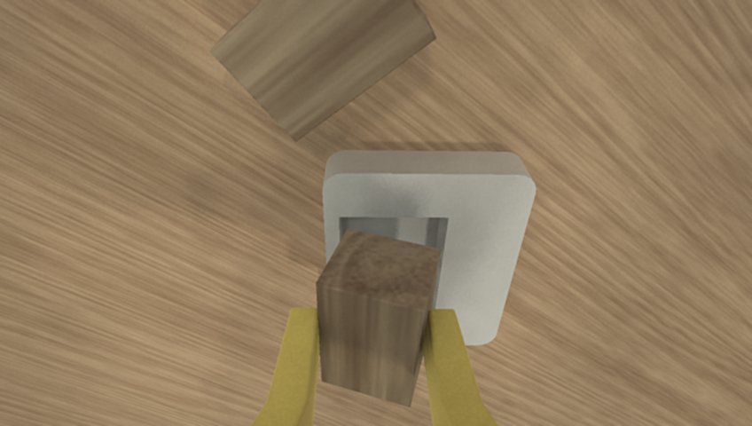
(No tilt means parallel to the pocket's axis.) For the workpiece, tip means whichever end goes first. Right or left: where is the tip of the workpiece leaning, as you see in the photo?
right
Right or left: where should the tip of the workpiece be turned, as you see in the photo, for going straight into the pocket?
left
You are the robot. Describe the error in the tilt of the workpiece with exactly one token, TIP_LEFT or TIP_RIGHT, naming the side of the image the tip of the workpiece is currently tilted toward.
TIP_RIGHT
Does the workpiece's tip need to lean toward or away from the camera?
It needs to lean toward the camera.
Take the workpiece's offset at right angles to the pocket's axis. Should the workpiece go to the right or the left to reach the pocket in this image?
The right
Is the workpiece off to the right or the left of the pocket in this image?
The left
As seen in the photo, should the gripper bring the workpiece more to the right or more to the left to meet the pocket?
It should bring it more to the right.
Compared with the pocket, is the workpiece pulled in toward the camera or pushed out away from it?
Pulled in
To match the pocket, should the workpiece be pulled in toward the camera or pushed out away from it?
Pushed out
